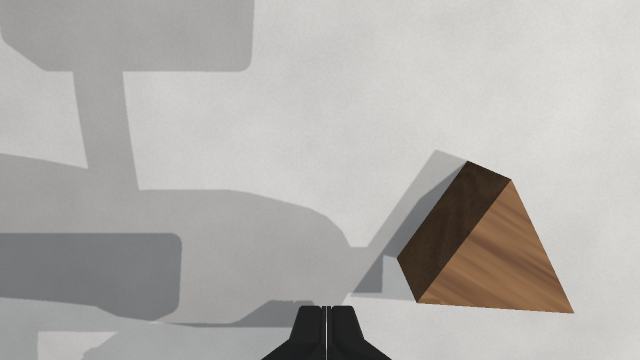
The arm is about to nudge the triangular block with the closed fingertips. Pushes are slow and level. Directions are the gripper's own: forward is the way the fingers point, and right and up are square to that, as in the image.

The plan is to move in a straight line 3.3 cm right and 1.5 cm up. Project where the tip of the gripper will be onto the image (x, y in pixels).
[428, 280]

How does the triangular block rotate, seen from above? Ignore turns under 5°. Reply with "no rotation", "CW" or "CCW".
no rotation
